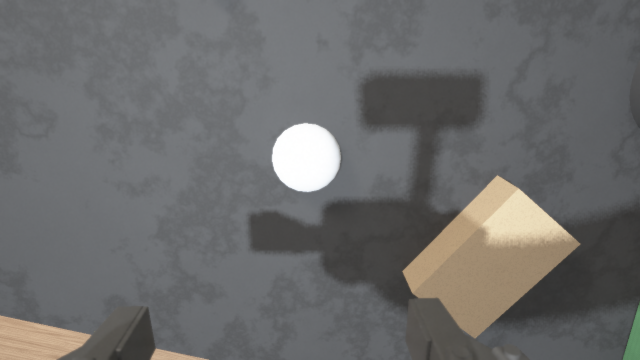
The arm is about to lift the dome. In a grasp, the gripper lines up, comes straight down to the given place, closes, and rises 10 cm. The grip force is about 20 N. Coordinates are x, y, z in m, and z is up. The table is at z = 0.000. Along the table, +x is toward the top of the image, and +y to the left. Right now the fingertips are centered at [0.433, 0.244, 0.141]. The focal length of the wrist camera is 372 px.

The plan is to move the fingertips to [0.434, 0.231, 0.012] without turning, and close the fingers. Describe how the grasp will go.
A finger catches its edge, and pushes it aside.
